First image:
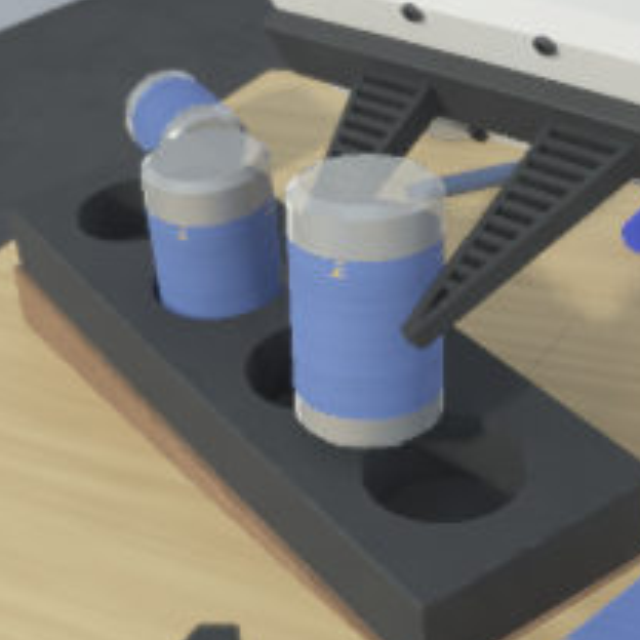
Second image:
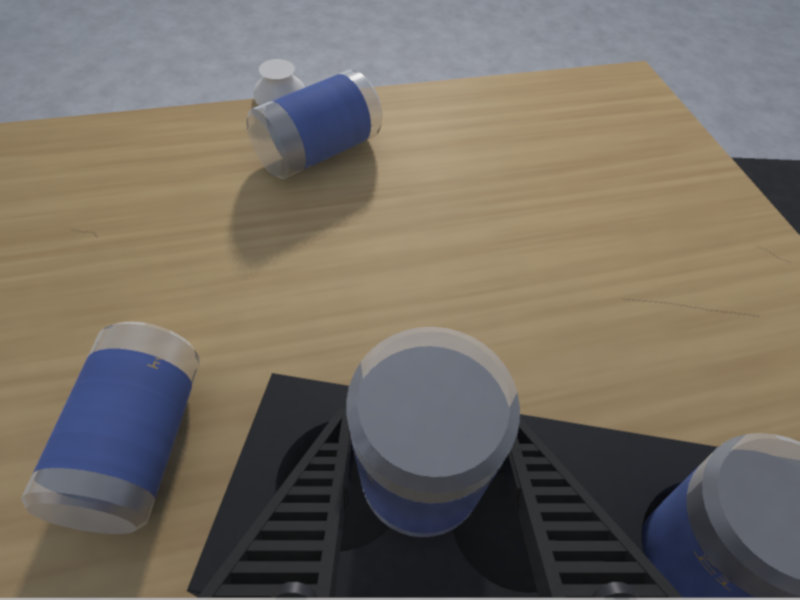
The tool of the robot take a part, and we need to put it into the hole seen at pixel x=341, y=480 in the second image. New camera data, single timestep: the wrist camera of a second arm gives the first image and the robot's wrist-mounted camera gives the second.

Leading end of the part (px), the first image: (369, 414)
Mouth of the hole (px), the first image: (445, 465)
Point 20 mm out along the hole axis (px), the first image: (441, 384)
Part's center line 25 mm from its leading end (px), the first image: (367, 304)
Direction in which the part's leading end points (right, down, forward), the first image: [-0.03, 0.88, 0.48]
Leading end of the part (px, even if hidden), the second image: (421, 473)
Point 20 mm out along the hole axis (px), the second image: (330, 448)
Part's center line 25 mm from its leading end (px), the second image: (426, 444)
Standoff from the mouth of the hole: 3 mm
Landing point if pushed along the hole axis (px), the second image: (421, 478)
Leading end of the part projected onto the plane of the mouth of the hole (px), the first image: (370, 426)

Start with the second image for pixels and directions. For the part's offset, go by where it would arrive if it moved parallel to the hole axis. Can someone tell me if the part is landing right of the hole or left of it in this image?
It's landing right of it.

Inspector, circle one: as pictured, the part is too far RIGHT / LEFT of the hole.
Right

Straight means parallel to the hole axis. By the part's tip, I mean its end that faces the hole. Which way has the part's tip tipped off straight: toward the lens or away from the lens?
Away from the lens, by 7°.

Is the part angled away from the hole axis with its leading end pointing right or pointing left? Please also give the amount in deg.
1° left

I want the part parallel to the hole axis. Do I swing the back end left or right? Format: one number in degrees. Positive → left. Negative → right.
1
